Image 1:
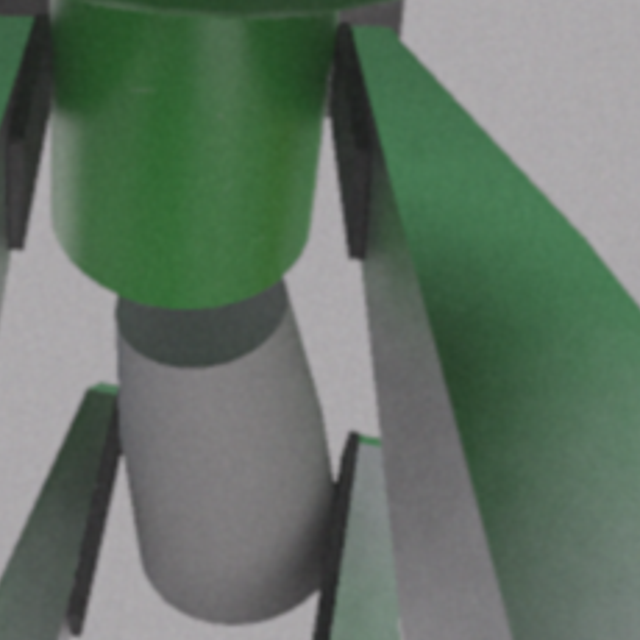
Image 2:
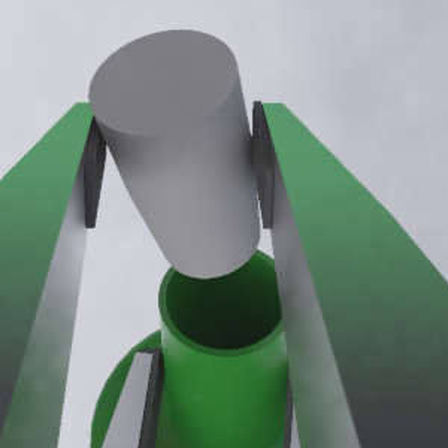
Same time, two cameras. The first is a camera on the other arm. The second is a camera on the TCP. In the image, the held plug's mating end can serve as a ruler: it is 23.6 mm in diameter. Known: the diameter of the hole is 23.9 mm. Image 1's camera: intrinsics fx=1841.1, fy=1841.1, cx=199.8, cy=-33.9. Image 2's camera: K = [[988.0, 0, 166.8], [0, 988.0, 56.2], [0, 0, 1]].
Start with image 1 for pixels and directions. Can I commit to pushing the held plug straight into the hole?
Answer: Not yet. Tilt the held plug's rear end 9.7 deg to the left, pivoting on its tip. Move the held plug 2.8 mm to the left and 2.1 mm nearer to the camera. Then guide it straight in.
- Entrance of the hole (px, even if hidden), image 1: [181, 209]
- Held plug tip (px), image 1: [201, 301]
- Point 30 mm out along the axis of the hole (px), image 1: [169, 398]
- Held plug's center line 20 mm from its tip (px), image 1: [221, 421]
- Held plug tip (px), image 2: [210, 236]
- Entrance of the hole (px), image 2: [225, 296]
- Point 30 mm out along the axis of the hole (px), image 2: [223, 197]
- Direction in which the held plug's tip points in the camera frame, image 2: [0.22, 0.74, 0.64]
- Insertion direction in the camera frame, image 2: [0.05, 0.75, 0.66]
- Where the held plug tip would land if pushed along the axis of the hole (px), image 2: [212, 286]
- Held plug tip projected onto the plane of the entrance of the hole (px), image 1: [209, 196]
